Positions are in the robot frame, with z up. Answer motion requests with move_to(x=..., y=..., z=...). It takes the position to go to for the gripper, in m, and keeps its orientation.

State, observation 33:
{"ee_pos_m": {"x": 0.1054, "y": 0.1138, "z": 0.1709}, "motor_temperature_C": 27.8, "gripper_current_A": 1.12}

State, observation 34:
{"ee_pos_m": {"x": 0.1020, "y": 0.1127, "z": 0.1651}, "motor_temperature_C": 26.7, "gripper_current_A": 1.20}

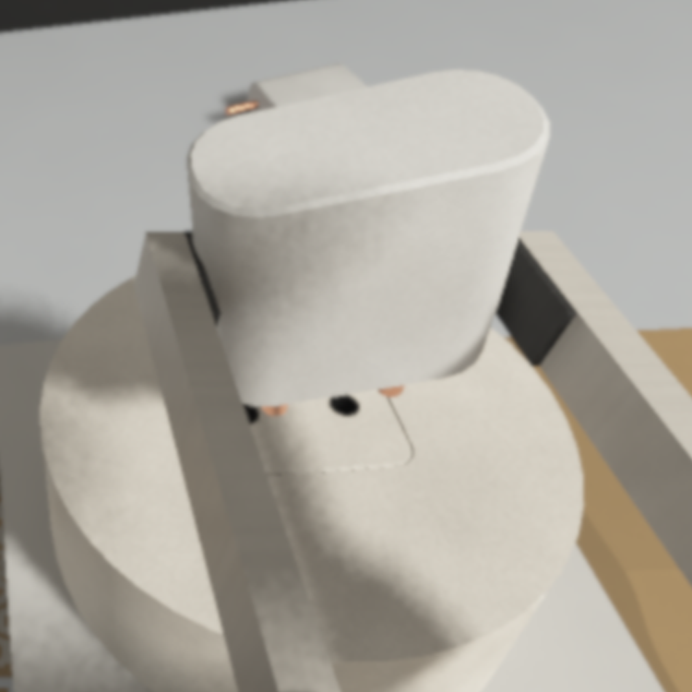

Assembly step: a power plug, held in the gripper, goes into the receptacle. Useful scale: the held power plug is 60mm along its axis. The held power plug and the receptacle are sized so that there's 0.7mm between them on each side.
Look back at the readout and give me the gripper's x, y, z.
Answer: {"x": 0.1020, "y": 0.1127, "z": 0.1651}
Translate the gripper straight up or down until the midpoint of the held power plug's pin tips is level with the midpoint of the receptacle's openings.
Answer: move_to(x=0.1020, y=0.1127, z=0.1467)
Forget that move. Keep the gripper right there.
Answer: move_to(x=0.1020, y=0.1127, z=0.1651)
